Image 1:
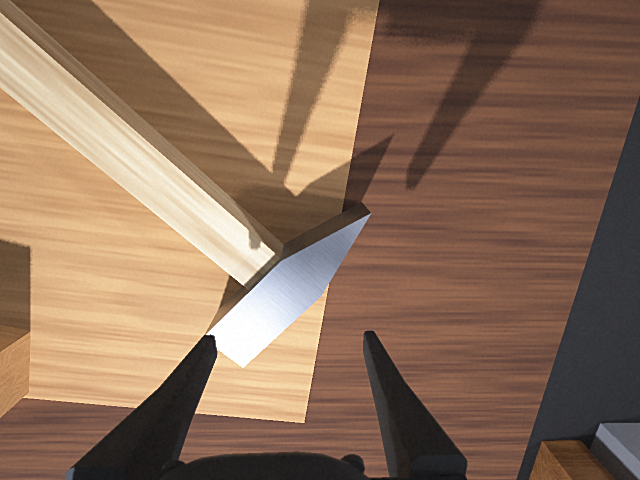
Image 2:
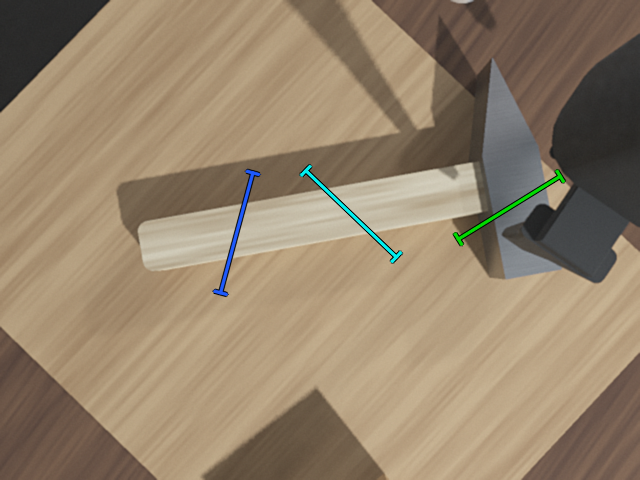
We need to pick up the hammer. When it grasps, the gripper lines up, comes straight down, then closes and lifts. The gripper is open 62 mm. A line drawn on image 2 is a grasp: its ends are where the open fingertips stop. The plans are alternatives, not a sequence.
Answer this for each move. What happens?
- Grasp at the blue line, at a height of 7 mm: It swings in the fingers, since they grip too far from its center of mass.
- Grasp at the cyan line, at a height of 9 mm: It swings in the fingers, since they grip too far from its center of mass.
